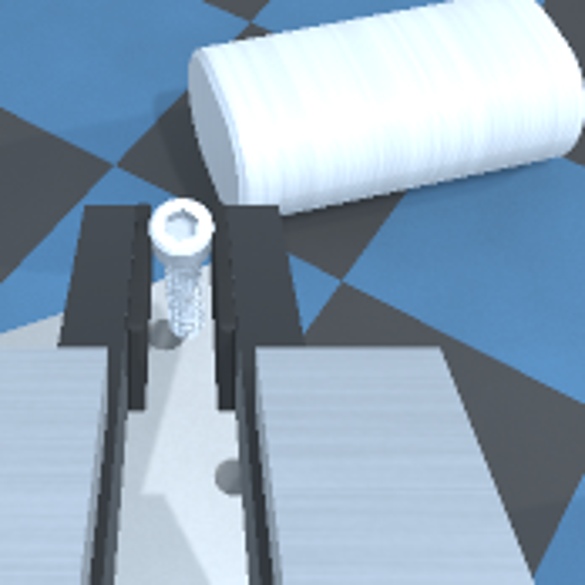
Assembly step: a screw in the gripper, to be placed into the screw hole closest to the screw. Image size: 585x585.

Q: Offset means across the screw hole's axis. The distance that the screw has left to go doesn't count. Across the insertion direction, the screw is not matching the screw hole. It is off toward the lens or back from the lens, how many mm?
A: Toward the lens, 6.1 mm.

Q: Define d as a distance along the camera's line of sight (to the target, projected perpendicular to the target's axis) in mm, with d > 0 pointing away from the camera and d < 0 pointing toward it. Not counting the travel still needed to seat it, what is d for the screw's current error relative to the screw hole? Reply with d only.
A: -6.1

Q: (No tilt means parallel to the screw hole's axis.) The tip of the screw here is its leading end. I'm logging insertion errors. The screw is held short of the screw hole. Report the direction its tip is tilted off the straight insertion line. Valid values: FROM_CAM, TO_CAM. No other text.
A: FROM_CAM

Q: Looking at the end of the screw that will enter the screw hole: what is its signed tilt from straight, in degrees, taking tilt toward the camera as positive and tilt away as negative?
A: -14°

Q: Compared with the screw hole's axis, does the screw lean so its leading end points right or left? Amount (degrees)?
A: 1 deg right
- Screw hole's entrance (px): (165, 334)
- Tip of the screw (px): (186, 323)
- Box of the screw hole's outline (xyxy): [146, 318, 184, 350]
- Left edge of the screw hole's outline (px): (146, 334)
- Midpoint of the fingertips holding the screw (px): (181, 239)
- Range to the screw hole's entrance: 19.0 cm
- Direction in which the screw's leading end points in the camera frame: [0.02, 0.44, 0.90]
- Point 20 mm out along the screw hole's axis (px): (164, 256)
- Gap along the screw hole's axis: 11.9 mm
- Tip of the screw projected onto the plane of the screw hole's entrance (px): (186, 367)
